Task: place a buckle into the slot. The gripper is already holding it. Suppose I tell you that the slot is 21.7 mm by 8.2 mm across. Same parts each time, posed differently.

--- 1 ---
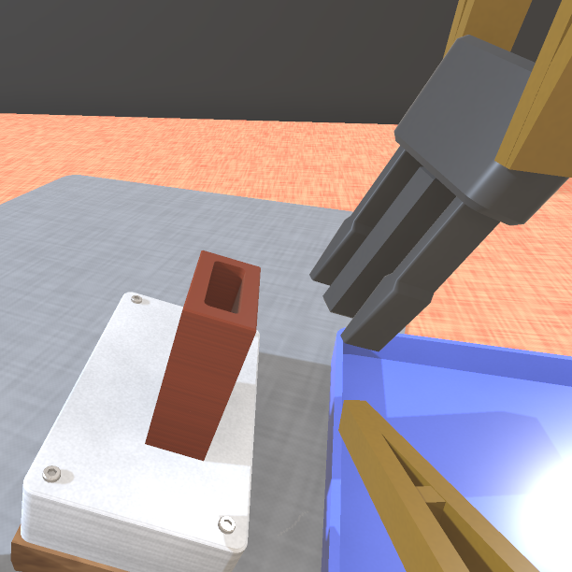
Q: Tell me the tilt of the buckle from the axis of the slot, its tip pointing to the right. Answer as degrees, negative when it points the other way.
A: -10
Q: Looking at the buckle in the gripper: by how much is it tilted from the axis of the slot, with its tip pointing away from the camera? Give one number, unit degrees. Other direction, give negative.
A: 0
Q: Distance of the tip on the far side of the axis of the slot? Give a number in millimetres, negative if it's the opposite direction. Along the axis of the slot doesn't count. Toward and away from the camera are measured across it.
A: -16.9
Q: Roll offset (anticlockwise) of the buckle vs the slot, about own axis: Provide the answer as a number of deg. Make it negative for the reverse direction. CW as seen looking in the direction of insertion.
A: +18
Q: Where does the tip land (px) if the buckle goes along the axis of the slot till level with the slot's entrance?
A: (313, 364)
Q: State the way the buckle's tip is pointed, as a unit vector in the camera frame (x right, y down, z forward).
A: [-0.39, 0.70, 0.60]

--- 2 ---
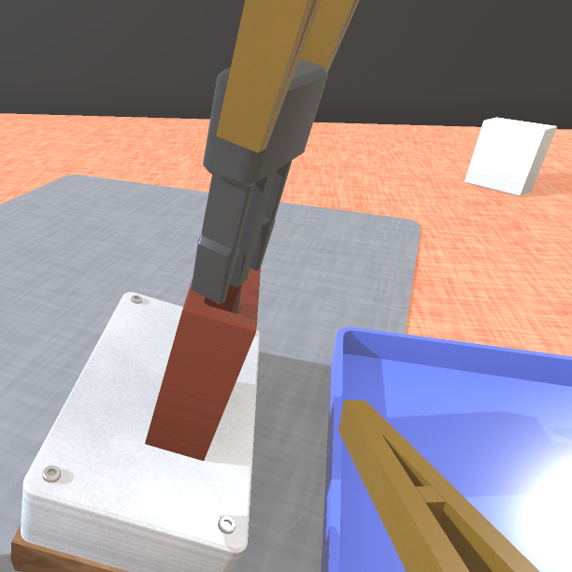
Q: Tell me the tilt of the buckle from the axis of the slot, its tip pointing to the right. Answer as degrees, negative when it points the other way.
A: +4
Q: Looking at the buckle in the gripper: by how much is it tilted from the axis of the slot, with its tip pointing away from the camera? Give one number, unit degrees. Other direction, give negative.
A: +6
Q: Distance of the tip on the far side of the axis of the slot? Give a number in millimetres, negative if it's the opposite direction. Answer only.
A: -2.7
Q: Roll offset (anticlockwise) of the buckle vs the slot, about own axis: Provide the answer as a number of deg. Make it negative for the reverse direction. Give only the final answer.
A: -23
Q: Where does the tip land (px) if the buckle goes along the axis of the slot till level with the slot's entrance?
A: (223, 290)
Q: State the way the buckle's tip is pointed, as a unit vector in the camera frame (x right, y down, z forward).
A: [-0.14, 0.74, 0.66]

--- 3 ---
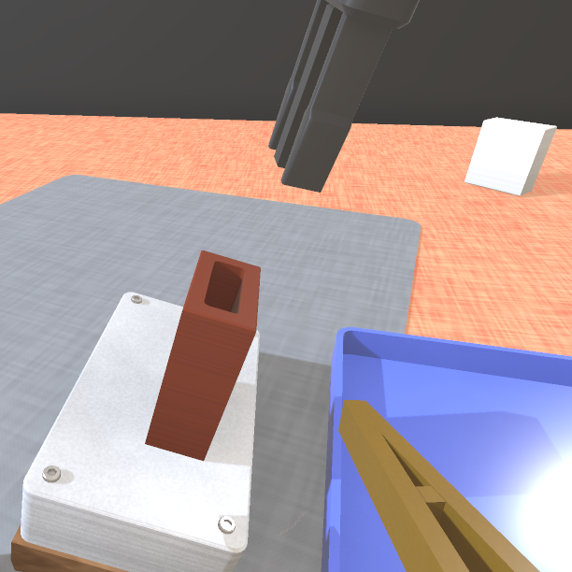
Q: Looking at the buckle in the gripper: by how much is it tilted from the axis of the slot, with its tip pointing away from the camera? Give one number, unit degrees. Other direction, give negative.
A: +5
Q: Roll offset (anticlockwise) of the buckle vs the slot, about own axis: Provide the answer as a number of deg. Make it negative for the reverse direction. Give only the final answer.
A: +11
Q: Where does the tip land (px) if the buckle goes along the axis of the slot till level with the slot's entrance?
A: (247, 290)
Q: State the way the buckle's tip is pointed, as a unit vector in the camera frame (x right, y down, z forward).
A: [-0.22, 0.73, 0.65]

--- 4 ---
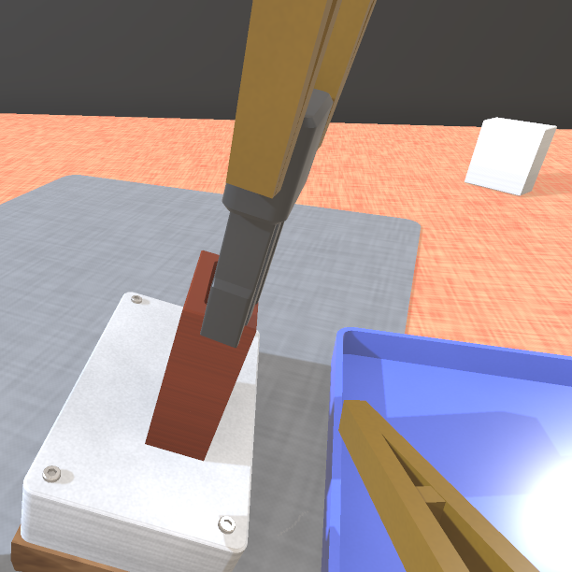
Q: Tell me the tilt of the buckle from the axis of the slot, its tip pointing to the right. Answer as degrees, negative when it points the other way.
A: +3
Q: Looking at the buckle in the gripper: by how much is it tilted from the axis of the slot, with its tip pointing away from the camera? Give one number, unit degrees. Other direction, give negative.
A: +3
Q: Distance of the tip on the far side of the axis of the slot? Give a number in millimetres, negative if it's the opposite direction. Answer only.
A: -13.4
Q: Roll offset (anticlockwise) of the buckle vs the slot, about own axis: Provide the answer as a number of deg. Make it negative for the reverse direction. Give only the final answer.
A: -11
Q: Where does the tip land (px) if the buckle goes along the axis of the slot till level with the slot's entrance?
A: (230, 319)
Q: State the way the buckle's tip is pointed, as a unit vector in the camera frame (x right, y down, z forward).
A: [-0.17, 0.77, 0.62]

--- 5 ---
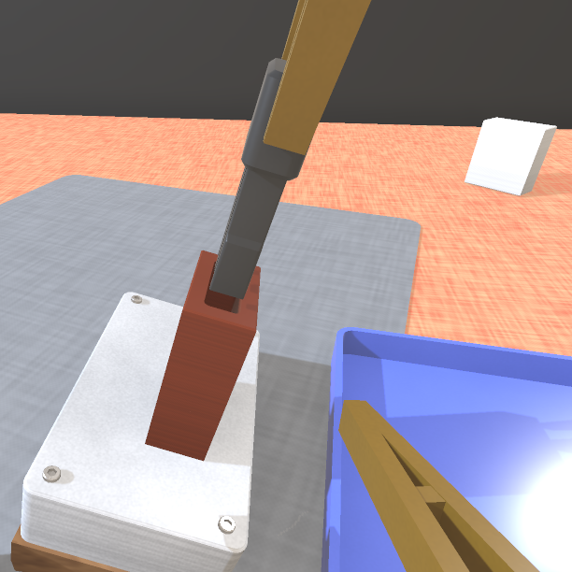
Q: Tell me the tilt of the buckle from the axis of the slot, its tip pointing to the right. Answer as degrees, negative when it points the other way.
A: 0
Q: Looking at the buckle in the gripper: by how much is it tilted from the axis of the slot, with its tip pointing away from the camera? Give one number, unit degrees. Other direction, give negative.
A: 0
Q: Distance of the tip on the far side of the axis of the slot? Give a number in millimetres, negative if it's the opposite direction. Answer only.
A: 0.0
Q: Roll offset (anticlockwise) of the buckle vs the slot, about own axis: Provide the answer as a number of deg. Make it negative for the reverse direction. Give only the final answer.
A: 0
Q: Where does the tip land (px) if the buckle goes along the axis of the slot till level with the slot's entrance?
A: (226, 285)
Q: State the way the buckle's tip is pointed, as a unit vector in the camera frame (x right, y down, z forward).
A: [-0.23, 0.78, 0.58]

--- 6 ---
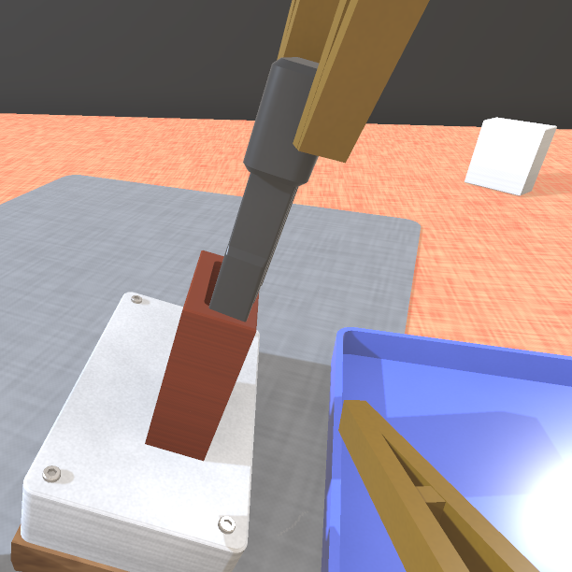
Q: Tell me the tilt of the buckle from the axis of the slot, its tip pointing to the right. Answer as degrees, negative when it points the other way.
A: +1
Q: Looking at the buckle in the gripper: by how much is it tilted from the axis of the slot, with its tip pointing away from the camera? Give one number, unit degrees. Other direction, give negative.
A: -2
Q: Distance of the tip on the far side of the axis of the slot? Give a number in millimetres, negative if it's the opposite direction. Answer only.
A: -11.7
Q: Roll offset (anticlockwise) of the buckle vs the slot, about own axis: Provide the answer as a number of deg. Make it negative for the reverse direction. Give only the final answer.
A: -9
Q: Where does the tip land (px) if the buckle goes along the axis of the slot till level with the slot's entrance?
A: (230, 314)
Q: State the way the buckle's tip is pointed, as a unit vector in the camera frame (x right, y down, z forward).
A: [-0.23, 0.80, 0.55]

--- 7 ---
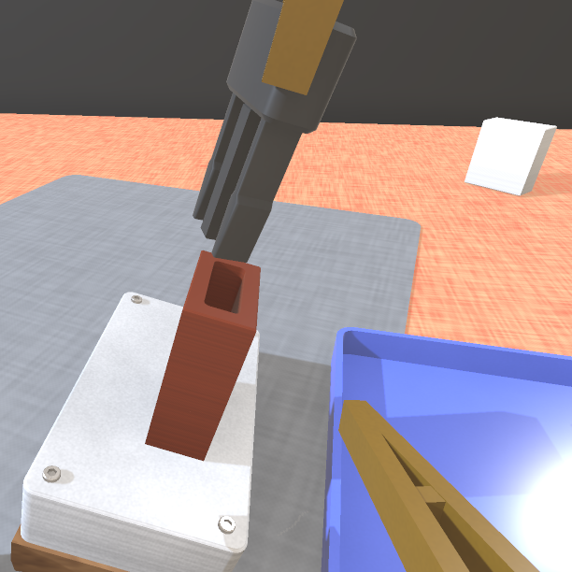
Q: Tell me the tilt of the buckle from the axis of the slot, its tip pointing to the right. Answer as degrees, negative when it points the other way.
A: -3
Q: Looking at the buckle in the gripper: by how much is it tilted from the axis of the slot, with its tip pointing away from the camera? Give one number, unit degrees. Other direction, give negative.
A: -1
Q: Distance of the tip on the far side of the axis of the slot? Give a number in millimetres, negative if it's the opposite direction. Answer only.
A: -1.6
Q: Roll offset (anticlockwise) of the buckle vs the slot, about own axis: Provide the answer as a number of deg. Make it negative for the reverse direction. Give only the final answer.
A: +22
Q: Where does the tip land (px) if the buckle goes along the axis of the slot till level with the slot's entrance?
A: (204, 282)
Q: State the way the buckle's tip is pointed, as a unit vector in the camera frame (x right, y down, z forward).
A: [-0.29, 0.77, 0.57]

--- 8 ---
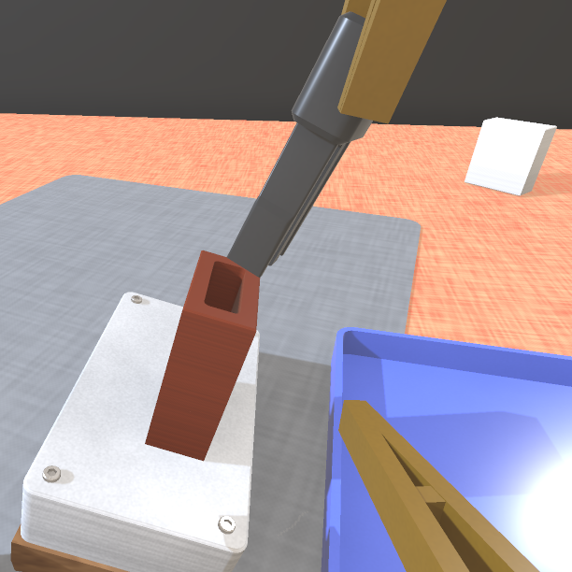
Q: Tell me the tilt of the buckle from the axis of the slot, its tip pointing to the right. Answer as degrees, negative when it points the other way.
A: -9
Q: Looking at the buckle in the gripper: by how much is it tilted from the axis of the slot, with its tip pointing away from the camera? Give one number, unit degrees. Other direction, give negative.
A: -3
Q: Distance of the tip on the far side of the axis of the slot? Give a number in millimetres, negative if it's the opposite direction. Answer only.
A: -5.2
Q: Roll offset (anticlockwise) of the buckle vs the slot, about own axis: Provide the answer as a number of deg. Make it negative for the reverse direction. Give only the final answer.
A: -18
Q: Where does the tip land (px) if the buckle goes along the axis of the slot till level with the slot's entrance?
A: (240, 302)
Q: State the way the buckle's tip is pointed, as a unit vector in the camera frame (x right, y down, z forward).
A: [-0.39, 0.75, 0.54]
